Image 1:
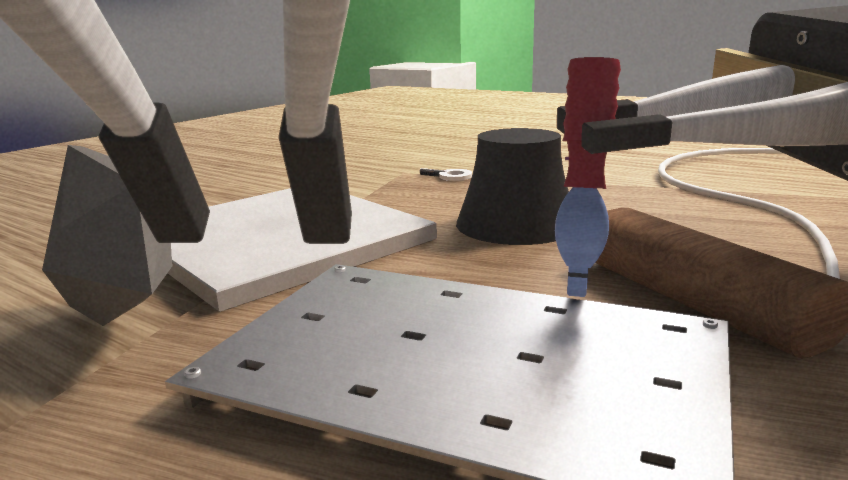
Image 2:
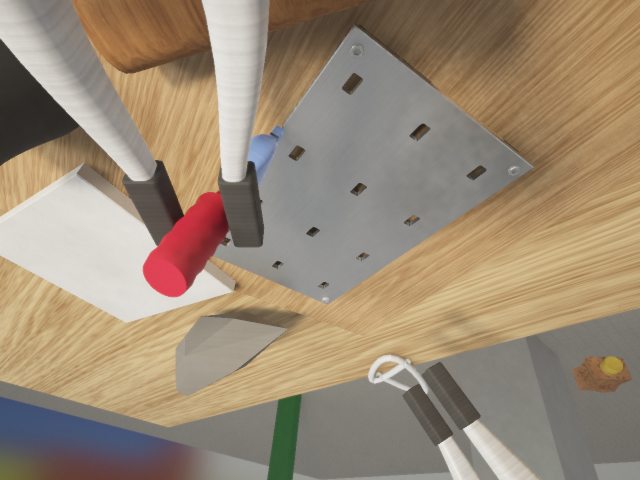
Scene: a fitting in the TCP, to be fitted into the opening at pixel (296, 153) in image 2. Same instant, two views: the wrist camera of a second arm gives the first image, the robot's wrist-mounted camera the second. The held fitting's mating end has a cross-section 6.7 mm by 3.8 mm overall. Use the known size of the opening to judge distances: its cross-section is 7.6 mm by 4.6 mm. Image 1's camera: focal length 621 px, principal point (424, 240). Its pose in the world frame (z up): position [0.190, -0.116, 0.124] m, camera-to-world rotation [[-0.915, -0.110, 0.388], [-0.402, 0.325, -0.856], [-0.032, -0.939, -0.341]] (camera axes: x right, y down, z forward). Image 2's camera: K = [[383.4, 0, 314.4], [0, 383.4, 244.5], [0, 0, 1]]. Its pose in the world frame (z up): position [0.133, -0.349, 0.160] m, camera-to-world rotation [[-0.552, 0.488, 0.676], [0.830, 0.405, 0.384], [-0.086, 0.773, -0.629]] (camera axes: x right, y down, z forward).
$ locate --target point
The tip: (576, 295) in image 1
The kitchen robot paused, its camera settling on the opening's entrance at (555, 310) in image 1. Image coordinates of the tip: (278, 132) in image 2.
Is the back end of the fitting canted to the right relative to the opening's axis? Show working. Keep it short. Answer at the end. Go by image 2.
Tip at (278, 132)
50 mm back along its center line: (221, 206)
If it were straight, that would be at (255, 224)
The difference has a component of 37.4 px to the left
At about 3.21 px/mm, that's 37.4 / 3.21 = 11.7 mm
Its back end leans asin(11.7 / 50) = 14° that way, so its tip points to the right
Final answer: No
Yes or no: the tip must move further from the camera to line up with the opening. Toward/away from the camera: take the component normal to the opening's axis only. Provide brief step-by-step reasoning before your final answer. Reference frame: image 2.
Image 2: tip at (278, 132), opening at (296, 153)
Image 1: tip at (576, 295), opening at (555, 310)
Let g be the gap along the axis, d the offset away from image 2's camera, and s the offset to the right in image 2
s ≈ -9.2 mm
In image 2 it looks -6.4 mm out along the axis: 0.62 g + 0.79 d + 0.03 s = -6.4
In image 1 it looks 5.6 mm out along the axis: 0.9 g - 0.07 d - 0.44 s = 5.6
Solving: g = 1.1 mm, d = -8.6 mm
Final answer: Yes
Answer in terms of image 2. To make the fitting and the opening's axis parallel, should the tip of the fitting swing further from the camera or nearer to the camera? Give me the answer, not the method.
Nearer
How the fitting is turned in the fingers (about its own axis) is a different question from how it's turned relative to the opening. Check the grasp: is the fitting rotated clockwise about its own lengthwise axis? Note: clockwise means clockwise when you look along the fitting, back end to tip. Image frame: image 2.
Yes
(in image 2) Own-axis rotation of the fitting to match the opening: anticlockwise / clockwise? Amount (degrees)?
10 deg clockwise
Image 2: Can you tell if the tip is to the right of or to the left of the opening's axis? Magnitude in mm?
9.2 mm left
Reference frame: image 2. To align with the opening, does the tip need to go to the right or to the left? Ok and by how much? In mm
9.2 mm right
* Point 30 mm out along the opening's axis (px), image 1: (558, 227)
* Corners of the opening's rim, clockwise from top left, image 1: (545, 305), (567, 309), (564, 314), (542, 311)
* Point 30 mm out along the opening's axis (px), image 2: (287, 202)
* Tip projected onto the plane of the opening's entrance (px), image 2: (278, 131)
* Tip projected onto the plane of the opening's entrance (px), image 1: (576, 298)
